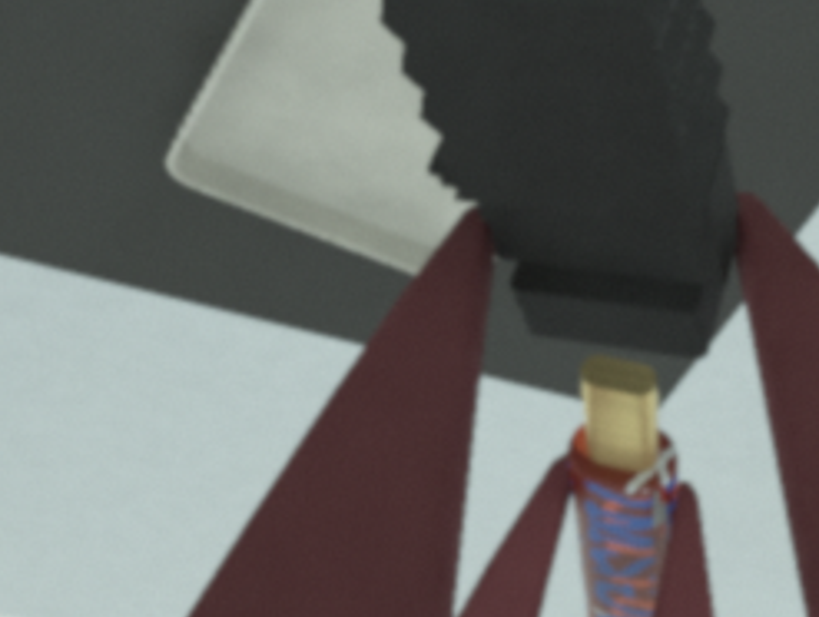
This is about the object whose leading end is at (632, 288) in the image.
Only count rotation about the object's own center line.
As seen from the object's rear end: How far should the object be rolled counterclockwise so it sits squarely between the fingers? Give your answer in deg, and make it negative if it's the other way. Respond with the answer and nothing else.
17.5

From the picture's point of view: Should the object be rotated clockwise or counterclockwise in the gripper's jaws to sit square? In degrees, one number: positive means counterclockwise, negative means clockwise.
17.5
